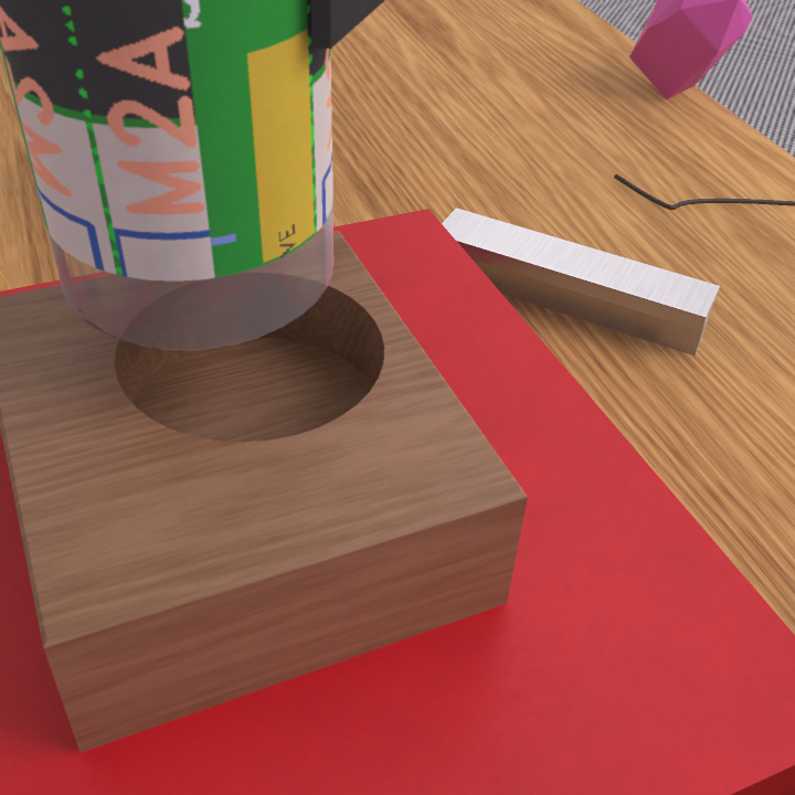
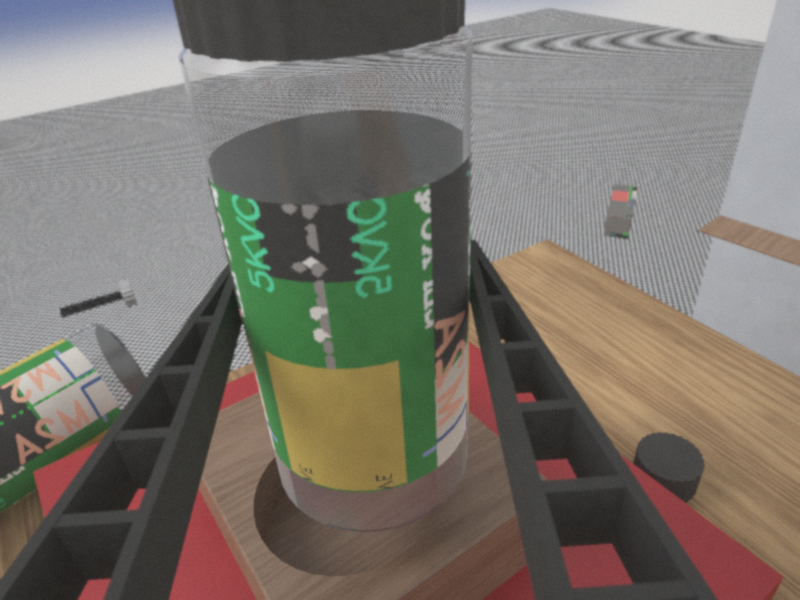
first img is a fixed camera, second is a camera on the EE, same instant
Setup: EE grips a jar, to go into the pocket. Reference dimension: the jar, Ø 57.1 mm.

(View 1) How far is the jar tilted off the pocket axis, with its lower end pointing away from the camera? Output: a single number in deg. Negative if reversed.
1
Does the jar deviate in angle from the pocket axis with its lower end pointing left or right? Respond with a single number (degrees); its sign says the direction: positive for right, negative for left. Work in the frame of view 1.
1
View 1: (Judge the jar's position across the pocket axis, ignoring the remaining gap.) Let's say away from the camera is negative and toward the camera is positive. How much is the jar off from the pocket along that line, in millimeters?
-6 mm
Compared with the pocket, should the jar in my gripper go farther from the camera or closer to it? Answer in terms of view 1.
It should go closer to the camera.
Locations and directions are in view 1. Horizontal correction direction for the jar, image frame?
right
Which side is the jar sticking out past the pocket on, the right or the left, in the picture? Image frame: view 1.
left
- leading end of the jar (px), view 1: (200, 270)
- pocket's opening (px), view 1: (251, 348)
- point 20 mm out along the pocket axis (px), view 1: (246, 274)
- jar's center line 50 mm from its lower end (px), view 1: (170, 42)
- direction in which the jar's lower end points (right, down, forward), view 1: [-0.03, 0.73, 0.68]
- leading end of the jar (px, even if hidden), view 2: (373, 454)
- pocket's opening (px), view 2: (345, 489)
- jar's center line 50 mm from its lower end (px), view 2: (358, 322)
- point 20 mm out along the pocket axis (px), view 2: (338, 447)
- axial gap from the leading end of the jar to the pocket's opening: 18 mm
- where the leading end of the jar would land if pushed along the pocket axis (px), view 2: (378, 492)
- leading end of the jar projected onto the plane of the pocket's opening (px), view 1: (208, 336)
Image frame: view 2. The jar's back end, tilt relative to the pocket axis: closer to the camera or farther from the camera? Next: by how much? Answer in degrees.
farther, 1°
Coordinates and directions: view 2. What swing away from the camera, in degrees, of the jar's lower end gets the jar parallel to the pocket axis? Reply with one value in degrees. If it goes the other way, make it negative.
1
